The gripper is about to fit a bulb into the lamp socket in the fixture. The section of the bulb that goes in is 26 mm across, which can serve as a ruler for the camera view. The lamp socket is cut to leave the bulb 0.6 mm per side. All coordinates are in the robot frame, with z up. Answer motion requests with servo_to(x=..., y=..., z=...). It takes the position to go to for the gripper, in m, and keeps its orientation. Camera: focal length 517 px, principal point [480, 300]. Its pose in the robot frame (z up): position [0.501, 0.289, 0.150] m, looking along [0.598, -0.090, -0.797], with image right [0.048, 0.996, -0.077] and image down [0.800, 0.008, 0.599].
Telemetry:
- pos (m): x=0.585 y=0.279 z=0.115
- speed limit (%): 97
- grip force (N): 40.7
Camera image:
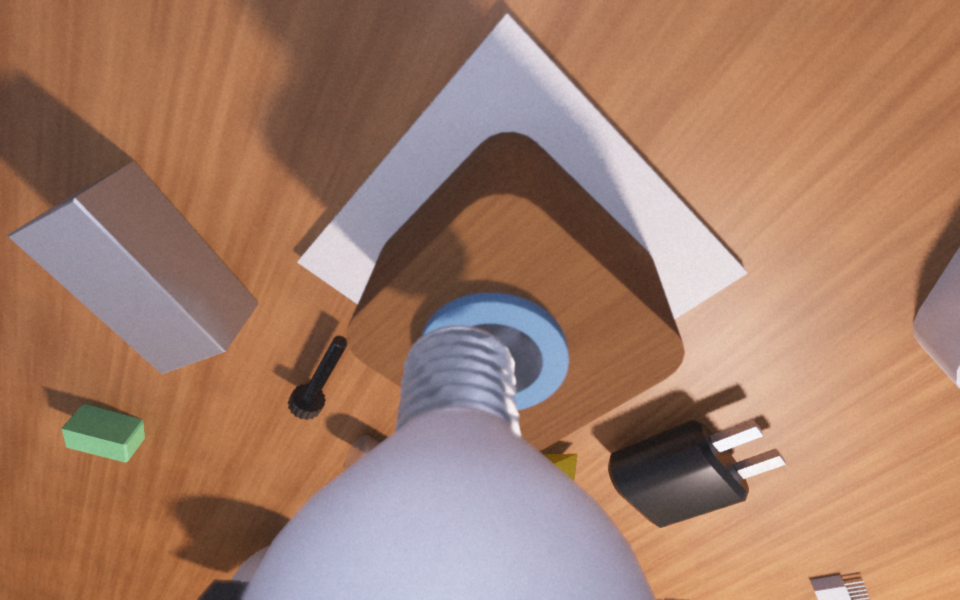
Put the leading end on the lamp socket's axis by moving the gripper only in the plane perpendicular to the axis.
servo_to(x=0.597, y=0.286, z=0.115)

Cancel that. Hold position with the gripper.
servo_to(x=0.585, y=0.279, z=0.115)
